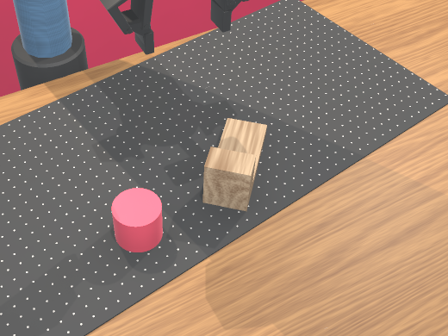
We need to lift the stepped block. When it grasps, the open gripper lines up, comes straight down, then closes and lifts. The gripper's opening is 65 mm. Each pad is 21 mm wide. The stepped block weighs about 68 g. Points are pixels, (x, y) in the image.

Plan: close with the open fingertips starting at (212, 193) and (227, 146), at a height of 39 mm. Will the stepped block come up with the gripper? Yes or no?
Yes
